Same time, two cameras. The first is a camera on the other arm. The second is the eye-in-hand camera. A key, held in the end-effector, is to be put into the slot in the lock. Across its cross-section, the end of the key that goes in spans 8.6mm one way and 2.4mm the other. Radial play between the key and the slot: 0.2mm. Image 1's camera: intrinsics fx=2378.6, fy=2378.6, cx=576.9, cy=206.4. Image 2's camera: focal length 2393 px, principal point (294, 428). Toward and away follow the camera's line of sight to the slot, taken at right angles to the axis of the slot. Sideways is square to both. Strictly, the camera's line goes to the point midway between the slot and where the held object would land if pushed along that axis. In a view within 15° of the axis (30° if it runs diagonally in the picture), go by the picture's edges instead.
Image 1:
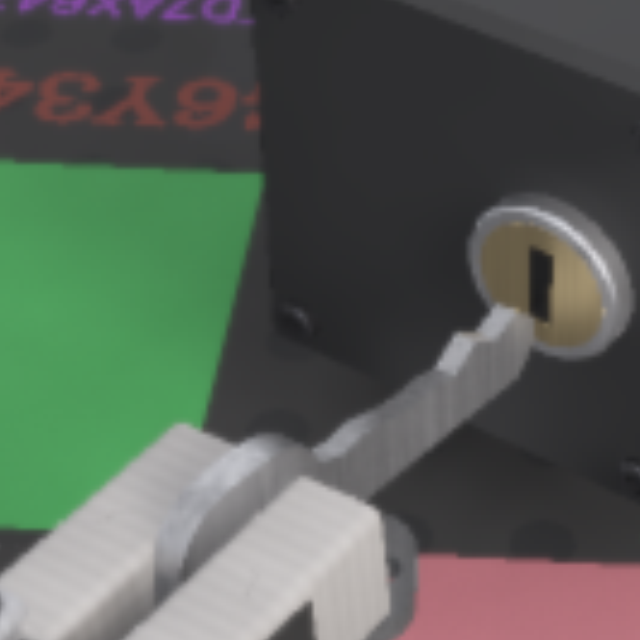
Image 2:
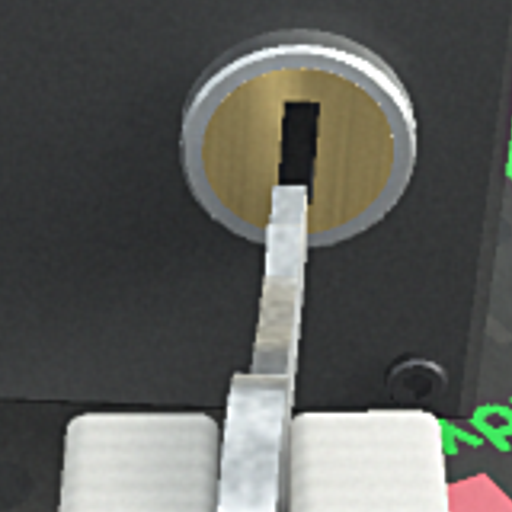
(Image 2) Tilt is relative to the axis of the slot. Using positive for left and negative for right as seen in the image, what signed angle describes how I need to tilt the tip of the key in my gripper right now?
4°
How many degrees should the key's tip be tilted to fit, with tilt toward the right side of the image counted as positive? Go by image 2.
-4°
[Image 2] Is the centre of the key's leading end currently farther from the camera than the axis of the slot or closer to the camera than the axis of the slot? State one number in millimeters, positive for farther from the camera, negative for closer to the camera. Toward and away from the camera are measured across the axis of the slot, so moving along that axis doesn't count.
+4
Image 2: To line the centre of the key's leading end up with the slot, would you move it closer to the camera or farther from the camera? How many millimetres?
4 mm closer
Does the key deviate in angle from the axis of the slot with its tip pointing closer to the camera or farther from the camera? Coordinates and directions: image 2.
farther
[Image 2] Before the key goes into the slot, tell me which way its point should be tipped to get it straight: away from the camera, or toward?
Toward
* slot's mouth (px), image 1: (540, 285)
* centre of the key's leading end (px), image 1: (525, 324)
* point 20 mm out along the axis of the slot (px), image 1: (423, 398)
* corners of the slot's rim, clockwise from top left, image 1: (529, 245), (553, 255), (551, 325), (528, 315)
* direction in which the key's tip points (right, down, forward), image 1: [0.60, -0.45, 0.66]
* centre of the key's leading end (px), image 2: (291, 209)
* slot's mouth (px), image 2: (298, 153)
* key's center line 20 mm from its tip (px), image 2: (275, 354)
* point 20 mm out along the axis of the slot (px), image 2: (304, 302)
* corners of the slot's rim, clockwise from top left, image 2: (283, 100), (320, 101), (312, 204), (276, 202)
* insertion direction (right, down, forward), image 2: [-0.02, -0.61, 0.79]
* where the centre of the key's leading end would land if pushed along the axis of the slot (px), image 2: (290, 195)
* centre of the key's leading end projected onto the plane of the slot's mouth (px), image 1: (537, 313)
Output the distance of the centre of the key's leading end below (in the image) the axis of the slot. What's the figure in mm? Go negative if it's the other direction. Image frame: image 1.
+2
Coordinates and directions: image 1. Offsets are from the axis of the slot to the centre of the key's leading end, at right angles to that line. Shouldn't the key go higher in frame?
Yes
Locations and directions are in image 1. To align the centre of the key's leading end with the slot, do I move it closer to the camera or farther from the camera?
closer
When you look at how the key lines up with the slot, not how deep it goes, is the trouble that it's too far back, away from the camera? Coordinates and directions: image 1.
Yes
